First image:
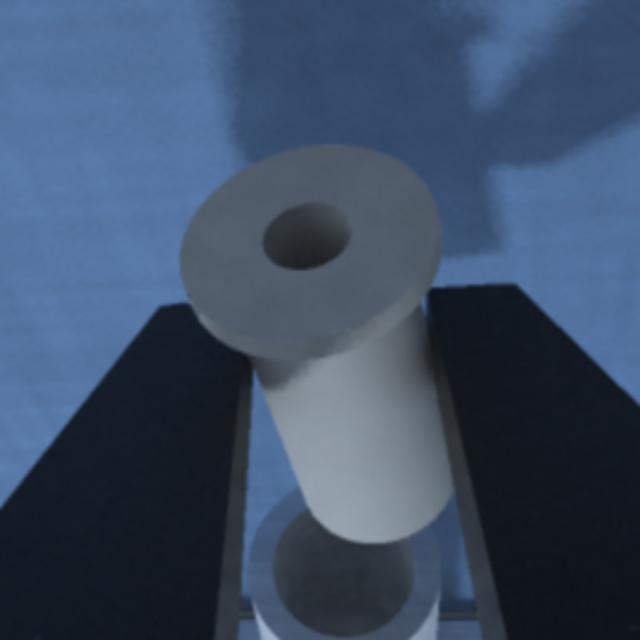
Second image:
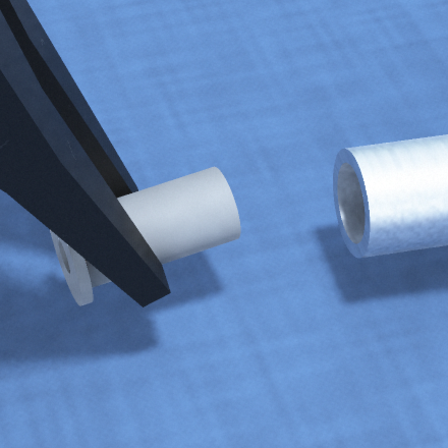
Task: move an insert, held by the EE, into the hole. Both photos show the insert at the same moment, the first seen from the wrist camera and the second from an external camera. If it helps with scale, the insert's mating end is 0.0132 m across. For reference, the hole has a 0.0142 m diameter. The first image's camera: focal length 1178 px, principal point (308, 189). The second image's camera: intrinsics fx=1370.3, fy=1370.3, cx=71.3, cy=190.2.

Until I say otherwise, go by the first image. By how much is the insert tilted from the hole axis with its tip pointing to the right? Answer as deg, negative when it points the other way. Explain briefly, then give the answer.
Tip at (378, 471)
20 mm back along its center line: (333, 324)
If it were straight, that would be at (376, 343)
The difference has a component of 41.0 px to the left
At about 13.85 px/mm, that's 41.0 / 13.85 = 3.0 mm
Its tail end leans asin(3.0 / 20) = 9° that way, so its tip points to the right
So: 9
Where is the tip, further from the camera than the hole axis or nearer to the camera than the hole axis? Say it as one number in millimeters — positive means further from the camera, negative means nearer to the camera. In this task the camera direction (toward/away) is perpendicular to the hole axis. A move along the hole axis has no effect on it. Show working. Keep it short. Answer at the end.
The first image: tip at (378, 471), hole at (344, 565)
The second image: tip at (225, 202), hole at (350, 203)
Let g be the gap along the axis, d the offset away from the first image's camera, and s the offset to the right in the first image
s ≈ 3.6 mm
In the first image it looks 7.3 mm out along the axis: 0.38 g + 0.92 d - 0.04 s = 7.3
In the second image it looks 21.0 mm out along the axis: 0.95 g + 0.21 d + 0.21 s = 21.0
Solving: g = 21.5 mm, d = -0.8 mm
So: -0.8
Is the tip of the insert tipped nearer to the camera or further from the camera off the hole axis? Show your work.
If it were straight, the insert would be seen about 26° from end-on
It's seen about 33° from end-on
Its tail end leans 33 - 26 = 7° further from the camera, so its tip points nearer to the camera
So: nearer
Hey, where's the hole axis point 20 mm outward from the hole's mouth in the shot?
(336, 473)
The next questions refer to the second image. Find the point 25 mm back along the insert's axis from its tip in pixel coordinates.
(89, 247)
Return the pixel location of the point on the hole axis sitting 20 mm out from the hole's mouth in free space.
(238, 218)
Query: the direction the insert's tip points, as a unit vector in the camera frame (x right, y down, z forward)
[0.94, -0.30, 0.15]
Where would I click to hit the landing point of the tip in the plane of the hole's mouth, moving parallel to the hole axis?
(344, 186)
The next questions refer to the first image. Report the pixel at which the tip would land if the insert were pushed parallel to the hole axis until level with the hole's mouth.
(380, 570)
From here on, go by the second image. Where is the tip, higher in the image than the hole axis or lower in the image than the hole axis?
higher
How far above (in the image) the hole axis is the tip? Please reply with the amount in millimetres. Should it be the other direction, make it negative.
3.0
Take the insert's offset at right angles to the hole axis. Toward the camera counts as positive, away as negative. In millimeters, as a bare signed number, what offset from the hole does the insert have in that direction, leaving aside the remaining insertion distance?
-2.1
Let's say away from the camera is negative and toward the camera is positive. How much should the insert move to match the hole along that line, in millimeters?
+2.1 mm
